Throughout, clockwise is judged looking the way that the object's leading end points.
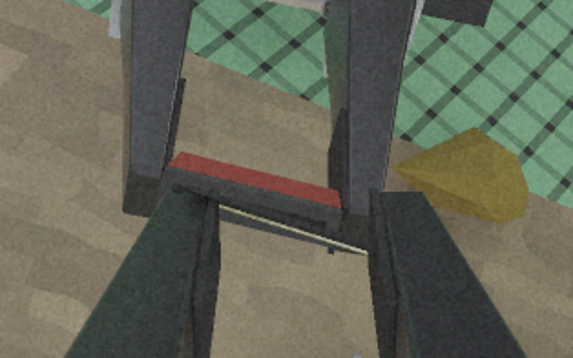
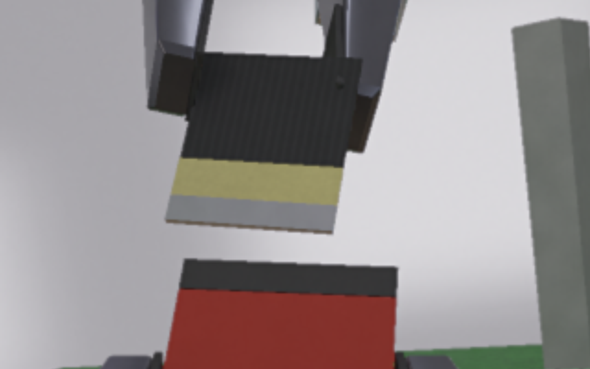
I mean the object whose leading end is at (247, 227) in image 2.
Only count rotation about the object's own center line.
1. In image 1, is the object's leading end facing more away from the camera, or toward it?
away
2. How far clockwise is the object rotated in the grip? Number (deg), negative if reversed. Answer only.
+18
